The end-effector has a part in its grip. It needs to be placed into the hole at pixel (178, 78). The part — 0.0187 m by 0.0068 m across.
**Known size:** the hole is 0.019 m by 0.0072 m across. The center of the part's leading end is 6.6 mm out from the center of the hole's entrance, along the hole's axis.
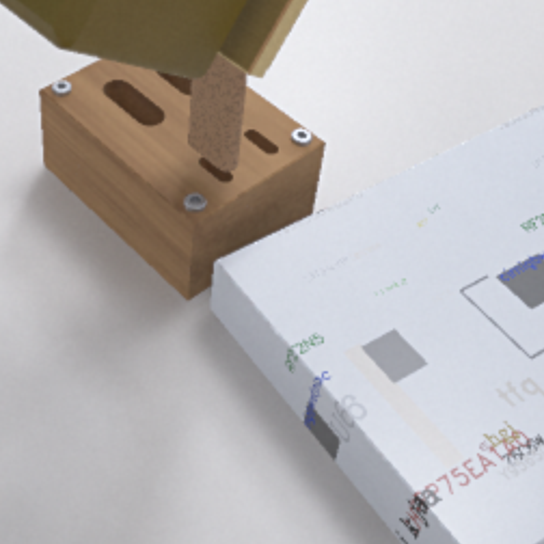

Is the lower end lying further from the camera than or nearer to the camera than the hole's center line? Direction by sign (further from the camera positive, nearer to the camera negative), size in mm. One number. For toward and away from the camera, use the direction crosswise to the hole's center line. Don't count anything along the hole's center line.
-43

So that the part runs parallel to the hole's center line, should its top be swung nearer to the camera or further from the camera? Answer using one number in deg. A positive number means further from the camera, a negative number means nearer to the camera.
0

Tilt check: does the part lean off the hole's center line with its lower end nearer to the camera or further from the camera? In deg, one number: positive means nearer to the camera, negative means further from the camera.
0

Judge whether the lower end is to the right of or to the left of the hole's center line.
right

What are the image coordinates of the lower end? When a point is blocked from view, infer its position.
[212, 155]

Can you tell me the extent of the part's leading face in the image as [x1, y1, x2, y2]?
[192, 140, 232, 171]

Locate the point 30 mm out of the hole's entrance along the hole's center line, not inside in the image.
[181, 6]

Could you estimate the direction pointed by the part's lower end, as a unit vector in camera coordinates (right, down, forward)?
[0.01, 0.74, 0.67]

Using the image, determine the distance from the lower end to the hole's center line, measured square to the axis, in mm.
45
